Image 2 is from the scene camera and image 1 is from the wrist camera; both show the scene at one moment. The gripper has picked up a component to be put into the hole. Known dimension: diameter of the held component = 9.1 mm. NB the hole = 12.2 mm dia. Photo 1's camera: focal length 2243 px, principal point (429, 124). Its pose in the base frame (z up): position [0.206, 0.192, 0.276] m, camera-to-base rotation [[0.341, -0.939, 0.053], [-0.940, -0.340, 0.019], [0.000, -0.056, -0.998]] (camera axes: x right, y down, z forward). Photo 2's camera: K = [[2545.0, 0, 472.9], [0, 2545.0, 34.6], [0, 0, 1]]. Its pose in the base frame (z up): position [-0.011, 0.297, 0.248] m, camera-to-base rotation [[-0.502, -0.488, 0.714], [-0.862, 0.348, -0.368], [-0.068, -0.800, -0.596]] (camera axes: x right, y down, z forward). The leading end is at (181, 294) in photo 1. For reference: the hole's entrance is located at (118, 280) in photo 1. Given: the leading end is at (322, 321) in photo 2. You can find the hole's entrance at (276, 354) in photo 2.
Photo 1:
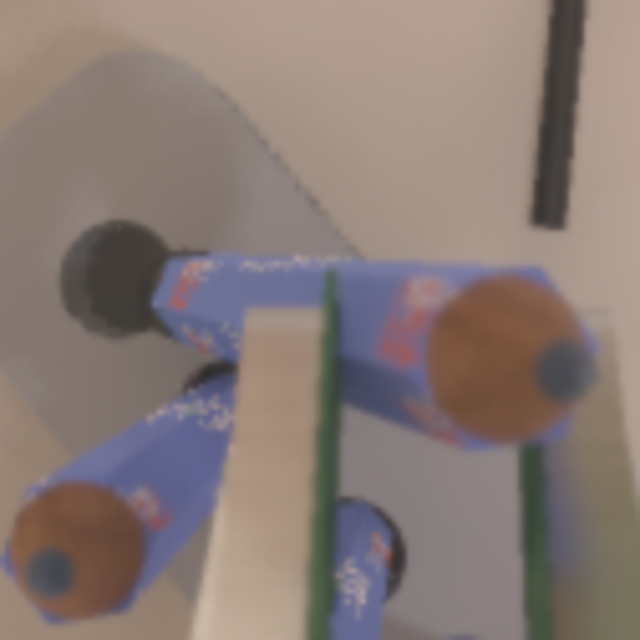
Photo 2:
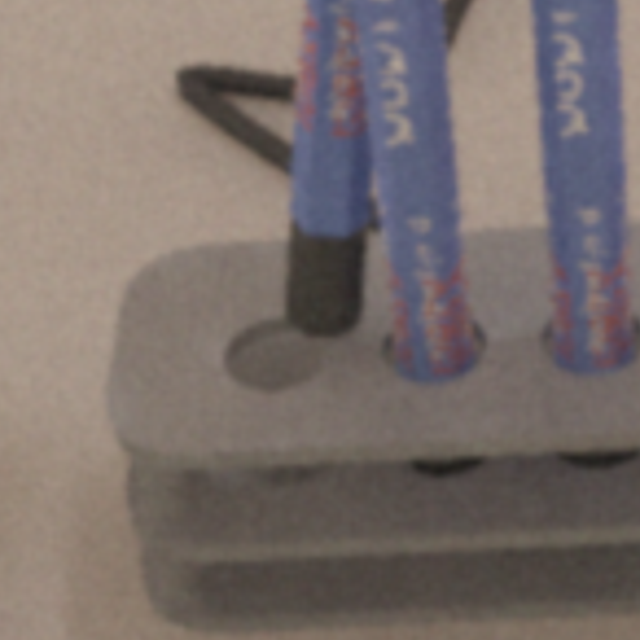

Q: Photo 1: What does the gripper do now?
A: Swing the component's rear end 13 deg left, pivoting on its leading end. Move the component 6.6 mm left and 1.4 mm up in the image. Then slide it straight in.

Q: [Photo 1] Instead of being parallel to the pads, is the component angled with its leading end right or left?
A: Left
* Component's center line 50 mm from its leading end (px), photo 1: (254, 308)
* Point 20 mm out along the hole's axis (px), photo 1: (88, 282)
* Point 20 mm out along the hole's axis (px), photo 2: (255, 223)
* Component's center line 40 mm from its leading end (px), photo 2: (342, 15)
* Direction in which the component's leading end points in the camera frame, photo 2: [-0.08, 0.89, 0.45]
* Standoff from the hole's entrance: 1.0 mm
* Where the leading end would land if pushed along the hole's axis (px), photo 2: (323, 327)
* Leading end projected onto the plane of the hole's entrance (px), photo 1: (182, 294)

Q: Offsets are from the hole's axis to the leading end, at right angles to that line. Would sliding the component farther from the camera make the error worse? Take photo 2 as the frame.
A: Yes

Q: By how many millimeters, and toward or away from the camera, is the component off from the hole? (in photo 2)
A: 3.2 mm away from the camera.
